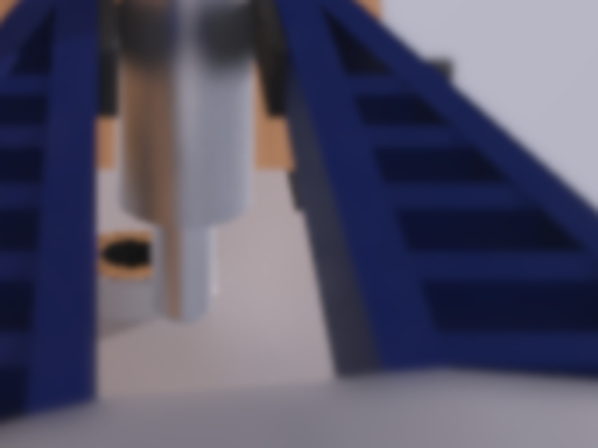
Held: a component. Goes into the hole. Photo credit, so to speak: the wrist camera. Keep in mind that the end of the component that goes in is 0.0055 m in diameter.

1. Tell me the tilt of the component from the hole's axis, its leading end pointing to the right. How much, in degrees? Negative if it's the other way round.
0
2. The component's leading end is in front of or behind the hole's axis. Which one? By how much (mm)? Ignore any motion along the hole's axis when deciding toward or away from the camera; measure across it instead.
in front, 11 mm
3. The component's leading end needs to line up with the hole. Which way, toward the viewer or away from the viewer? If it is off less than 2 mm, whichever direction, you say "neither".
away
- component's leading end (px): (182, 313)
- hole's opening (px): (131, 254)
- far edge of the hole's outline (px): (131, 239)
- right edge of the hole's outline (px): (163, 254)
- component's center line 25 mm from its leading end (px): (185, 45)
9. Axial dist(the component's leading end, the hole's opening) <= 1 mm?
yes
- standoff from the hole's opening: 0 mm
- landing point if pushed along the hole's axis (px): (182, 314)
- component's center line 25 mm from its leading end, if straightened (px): (185, 45)
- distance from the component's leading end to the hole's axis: 12 mm
